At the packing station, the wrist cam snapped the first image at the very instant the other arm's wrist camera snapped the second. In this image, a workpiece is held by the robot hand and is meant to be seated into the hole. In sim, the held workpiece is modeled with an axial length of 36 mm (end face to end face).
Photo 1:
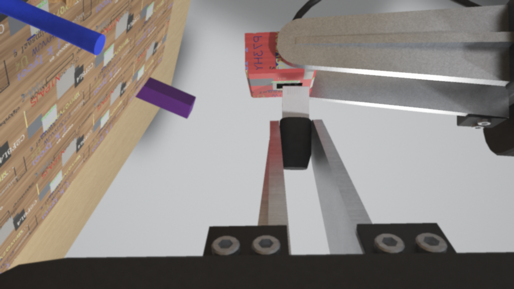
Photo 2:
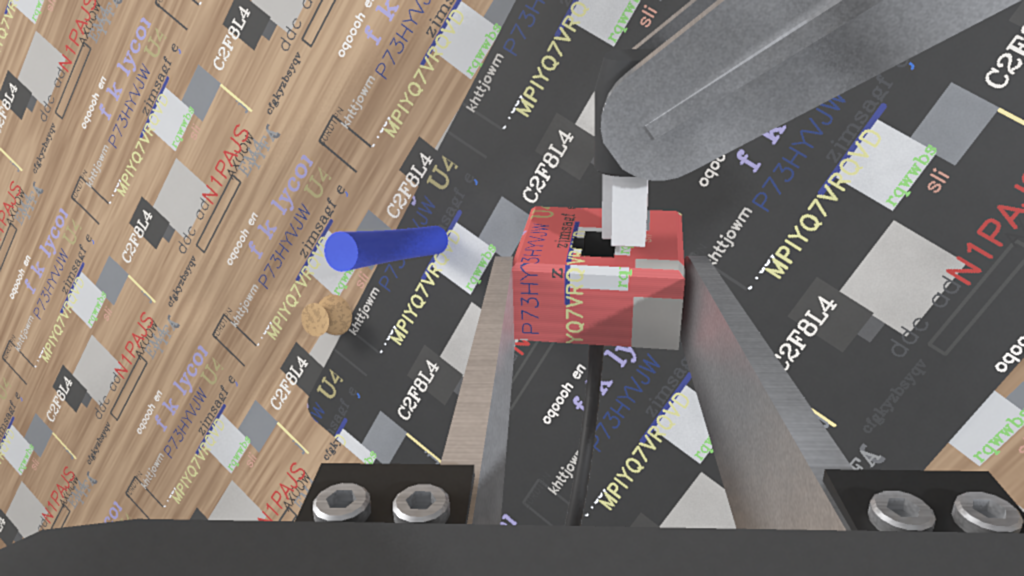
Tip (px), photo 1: (295, 88)
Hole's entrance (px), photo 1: (289, 85)
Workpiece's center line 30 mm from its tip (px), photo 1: (294, 154)
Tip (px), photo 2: (629, 235)
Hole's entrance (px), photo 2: (599, 243)
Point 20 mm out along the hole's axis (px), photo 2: (601, 154)
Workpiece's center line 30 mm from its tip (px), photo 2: (633, 89)
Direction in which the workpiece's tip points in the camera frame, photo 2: [0.05, 0.88, 0.47]
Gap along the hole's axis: 3.6 mm
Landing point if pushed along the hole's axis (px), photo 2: (628, 250)
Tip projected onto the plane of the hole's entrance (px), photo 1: (295, 80)

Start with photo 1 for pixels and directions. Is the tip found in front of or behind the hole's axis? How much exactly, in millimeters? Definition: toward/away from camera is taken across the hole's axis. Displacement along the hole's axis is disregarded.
In front, 6.2 mm

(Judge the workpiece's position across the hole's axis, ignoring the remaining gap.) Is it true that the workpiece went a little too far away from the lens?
No

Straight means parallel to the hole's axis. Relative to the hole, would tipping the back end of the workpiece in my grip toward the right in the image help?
Yes

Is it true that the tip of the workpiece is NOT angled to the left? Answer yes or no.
yes

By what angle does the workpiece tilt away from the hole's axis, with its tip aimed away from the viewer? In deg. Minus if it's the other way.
-1

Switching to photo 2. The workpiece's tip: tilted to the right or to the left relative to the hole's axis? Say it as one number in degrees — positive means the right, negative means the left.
1

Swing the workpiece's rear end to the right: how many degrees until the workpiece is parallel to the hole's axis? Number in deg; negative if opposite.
1
